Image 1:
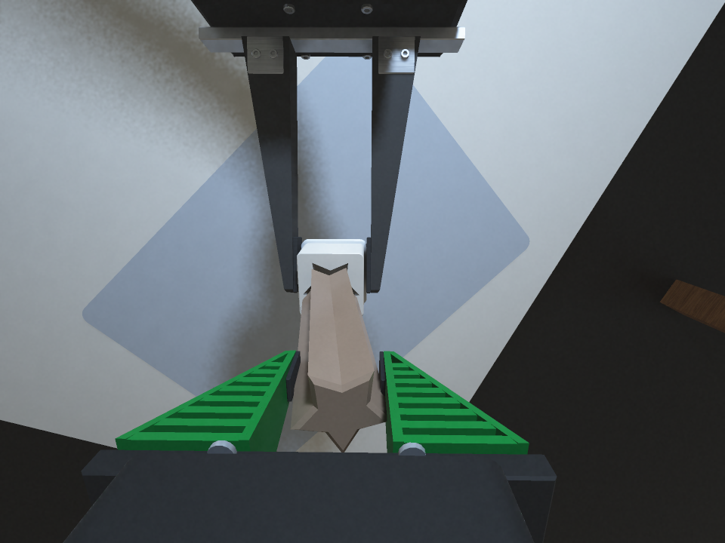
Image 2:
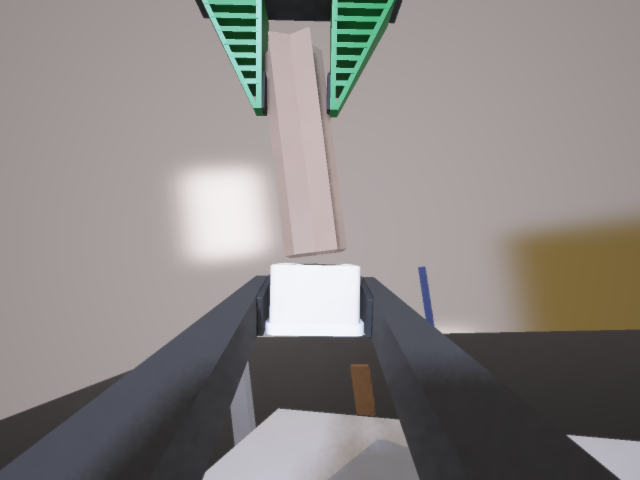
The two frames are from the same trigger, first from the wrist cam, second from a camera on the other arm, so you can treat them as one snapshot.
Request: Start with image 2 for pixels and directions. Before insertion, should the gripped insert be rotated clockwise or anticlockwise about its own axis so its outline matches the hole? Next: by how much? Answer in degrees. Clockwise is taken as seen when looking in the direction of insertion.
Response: 0 degrees
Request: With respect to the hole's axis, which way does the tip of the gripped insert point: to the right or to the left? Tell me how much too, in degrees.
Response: 8 degrees right
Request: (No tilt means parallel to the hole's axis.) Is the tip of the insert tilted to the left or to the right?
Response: The tip is tilted to the right.
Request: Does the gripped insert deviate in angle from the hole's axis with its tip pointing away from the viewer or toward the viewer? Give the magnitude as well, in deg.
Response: 0 degrees
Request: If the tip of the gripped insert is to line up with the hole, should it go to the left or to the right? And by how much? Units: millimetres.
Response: 0.2 mm left
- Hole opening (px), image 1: [330, 286]
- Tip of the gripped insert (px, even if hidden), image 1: [329, 289]
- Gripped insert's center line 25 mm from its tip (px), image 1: [331, 310]
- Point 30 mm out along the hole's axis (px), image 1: [323, 311]
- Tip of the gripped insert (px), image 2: [316, 255]
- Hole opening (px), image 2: [315, 264]
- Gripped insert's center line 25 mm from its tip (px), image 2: [308, 194]
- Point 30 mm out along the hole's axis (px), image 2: [317, 190]
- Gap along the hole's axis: 3.8 mm
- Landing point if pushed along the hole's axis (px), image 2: [316, 264]
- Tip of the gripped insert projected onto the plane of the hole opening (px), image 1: [330, 286]
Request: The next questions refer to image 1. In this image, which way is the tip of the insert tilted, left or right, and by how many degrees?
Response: Left, 8 degrees
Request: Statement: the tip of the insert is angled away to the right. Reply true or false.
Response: false
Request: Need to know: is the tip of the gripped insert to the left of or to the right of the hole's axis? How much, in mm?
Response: 0.1 mm left
